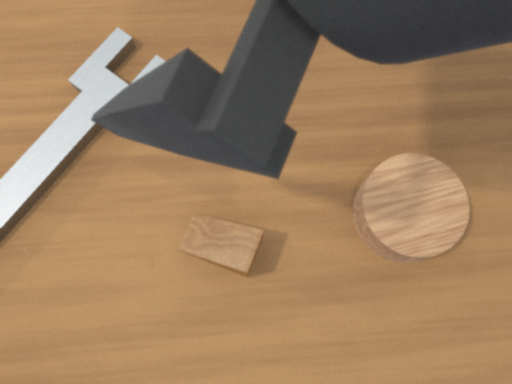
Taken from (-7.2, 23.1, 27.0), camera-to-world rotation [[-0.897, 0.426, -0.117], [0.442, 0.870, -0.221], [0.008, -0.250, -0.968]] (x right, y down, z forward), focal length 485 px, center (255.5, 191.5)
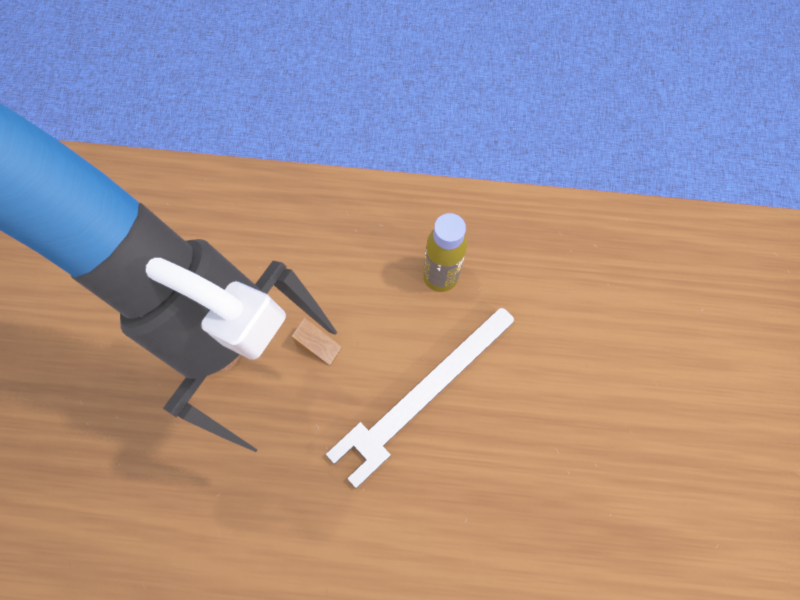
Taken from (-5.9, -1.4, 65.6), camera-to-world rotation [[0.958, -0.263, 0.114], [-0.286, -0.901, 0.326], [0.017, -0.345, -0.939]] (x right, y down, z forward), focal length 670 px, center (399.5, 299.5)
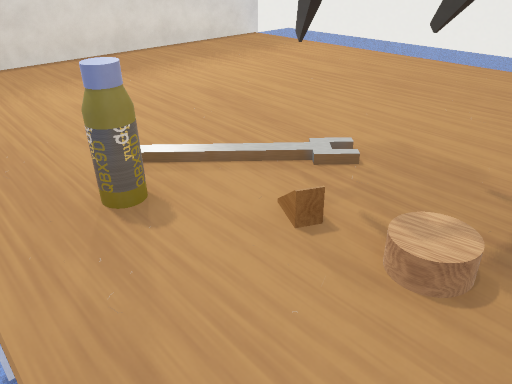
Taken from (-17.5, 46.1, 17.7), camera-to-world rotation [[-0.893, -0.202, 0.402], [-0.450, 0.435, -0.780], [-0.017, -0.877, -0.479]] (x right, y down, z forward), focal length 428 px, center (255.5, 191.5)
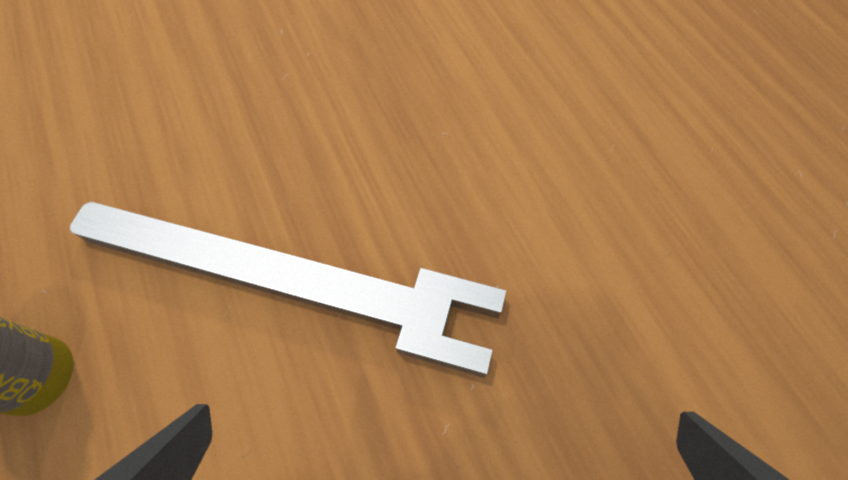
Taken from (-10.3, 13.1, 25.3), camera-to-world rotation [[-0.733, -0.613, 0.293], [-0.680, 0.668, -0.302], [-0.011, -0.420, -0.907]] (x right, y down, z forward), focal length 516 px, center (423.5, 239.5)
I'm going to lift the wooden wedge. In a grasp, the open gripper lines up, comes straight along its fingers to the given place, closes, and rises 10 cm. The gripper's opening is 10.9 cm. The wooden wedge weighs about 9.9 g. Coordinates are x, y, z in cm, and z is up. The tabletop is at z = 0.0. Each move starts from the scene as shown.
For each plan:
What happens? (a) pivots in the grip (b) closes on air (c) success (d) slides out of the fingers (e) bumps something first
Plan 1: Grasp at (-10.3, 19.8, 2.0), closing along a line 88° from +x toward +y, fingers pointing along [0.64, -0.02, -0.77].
b
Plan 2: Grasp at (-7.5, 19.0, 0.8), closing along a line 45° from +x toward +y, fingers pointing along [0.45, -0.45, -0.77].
c
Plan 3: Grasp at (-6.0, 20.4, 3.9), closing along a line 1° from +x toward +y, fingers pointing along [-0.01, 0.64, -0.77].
b
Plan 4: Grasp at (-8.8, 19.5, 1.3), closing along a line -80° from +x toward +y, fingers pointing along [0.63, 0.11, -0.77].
d
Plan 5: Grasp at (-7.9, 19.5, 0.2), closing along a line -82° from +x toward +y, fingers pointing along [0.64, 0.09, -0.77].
e
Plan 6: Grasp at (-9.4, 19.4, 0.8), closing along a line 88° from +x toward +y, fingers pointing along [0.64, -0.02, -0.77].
d
